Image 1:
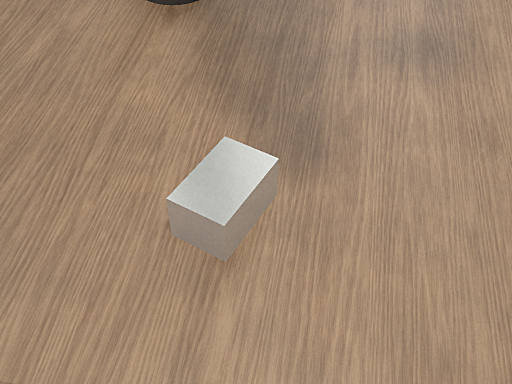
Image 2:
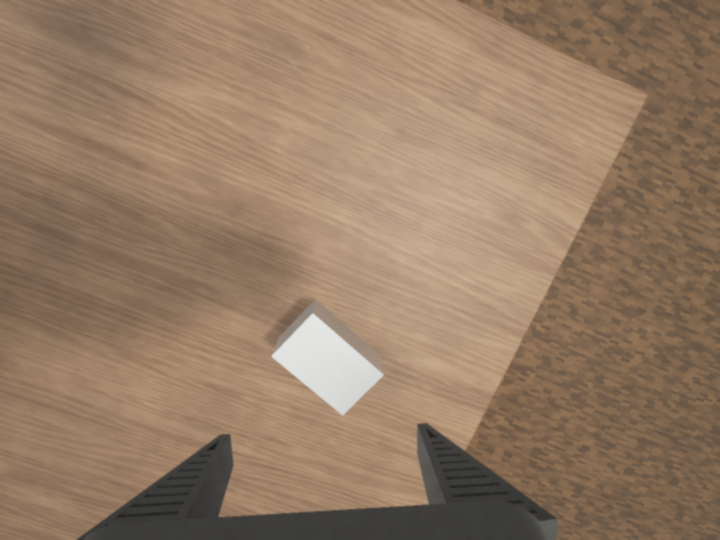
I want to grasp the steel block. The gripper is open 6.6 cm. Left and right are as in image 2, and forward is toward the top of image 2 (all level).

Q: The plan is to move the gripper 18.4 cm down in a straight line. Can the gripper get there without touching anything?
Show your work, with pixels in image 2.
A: Path of the gripper's tip: (325, 444) to (333, 300)
Height above the table: 21.8 cm to 3.4 cm
Nothing is in the way.
Answer: Yes
